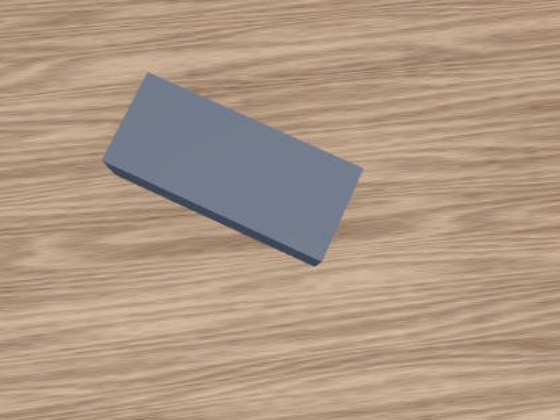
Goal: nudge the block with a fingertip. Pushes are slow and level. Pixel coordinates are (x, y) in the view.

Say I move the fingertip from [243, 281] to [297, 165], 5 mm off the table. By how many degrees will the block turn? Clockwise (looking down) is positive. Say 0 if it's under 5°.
-51
